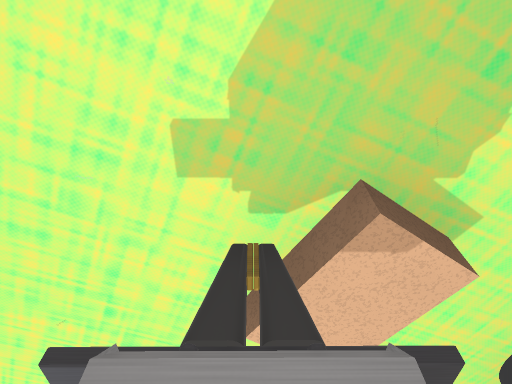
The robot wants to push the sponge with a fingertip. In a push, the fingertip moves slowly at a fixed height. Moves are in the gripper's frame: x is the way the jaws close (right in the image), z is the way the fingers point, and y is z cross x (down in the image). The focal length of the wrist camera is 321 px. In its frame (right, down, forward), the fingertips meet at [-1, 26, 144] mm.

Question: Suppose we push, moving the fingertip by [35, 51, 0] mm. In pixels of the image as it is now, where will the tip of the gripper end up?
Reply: [318, 320]

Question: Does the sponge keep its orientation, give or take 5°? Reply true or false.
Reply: false

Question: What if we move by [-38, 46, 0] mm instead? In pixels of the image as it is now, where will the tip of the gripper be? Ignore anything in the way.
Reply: [180, 315]

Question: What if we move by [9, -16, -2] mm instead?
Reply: [274, 223]

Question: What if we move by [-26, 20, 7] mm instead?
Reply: [201, 270]
